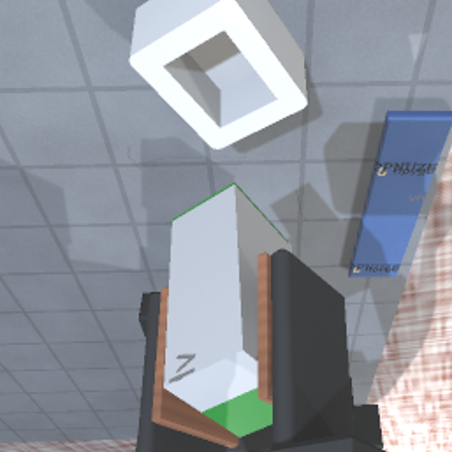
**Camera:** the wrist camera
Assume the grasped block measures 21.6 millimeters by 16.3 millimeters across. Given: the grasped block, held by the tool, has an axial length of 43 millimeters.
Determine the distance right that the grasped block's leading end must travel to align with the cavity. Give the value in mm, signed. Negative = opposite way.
-3
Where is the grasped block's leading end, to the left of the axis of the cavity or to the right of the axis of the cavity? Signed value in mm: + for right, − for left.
3
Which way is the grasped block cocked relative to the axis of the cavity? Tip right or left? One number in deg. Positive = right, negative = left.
-2
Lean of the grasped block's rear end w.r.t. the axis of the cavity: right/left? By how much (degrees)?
Right, 2°
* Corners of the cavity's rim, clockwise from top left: (162, 66), (224, 30), (277, 99), (220, 128)
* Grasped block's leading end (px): (233, 232)
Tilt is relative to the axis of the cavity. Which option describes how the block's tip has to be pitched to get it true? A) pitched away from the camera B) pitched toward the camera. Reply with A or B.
B
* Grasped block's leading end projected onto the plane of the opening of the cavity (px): (234, 93)
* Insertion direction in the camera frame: [-0.03, -0.87, 0.49]
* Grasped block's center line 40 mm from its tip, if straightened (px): (232, 404)
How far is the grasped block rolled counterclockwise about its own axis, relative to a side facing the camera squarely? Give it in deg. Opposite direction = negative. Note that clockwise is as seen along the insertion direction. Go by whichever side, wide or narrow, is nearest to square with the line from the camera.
34
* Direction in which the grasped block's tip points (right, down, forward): [-0.08, -0.76, 0.65]
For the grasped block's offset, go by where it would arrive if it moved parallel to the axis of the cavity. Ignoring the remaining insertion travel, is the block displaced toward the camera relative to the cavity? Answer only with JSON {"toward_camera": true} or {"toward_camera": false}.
{"toward_camera": false}
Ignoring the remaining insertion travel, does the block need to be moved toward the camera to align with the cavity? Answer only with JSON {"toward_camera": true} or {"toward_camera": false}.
{"toward_camera": true}
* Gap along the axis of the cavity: 44 mm
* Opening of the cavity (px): (222, 83)
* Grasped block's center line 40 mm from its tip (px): (240, 383)
